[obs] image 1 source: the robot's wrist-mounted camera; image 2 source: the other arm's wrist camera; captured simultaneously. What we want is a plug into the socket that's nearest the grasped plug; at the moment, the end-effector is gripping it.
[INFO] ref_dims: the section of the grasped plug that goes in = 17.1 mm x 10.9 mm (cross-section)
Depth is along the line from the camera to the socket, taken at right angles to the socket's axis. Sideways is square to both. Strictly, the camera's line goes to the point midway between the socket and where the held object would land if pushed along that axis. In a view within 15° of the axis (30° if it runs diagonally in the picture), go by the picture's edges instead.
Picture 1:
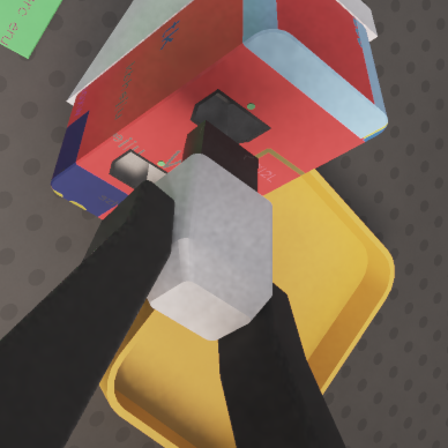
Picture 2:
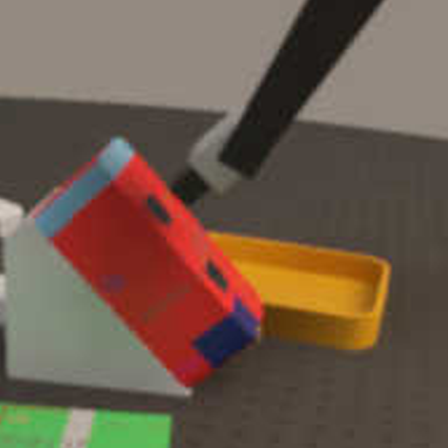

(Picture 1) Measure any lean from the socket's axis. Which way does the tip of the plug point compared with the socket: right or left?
Right
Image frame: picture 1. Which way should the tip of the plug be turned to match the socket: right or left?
Left
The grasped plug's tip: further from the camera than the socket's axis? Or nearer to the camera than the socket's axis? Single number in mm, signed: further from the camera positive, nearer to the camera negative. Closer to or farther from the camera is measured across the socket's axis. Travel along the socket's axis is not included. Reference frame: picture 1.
-2.8
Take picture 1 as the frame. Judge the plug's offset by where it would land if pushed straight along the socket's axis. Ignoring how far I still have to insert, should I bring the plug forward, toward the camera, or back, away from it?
I should bring it back.
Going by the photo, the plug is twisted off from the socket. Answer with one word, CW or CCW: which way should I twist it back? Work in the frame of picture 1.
CW
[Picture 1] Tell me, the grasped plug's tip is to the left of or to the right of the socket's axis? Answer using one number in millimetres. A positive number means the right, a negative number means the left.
-2.1
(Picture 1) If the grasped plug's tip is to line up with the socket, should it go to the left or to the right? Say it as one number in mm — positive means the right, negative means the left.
2.1
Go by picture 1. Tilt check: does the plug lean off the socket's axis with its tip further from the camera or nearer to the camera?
Further
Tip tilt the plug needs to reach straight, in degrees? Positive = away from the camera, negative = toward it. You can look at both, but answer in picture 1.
-6°
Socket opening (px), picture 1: (226, 121)
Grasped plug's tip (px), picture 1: (217, 150)
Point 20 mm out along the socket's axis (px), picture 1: (224, 185)
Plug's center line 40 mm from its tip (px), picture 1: (201, 302)
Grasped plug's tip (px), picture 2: (180, 192)
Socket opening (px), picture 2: (159, 210)
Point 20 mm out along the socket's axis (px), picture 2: (199, 178)
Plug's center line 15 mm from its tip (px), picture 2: (209, 166)
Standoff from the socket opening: 12.0 mm
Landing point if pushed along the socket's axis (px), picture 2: (157, 211)
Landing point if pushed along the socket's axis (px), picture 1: (218, 113)
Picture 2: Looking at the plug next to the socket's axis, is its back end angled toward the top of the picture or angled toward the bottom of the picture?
Up
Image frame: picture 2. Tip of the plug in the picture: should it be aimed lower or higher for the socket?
higher
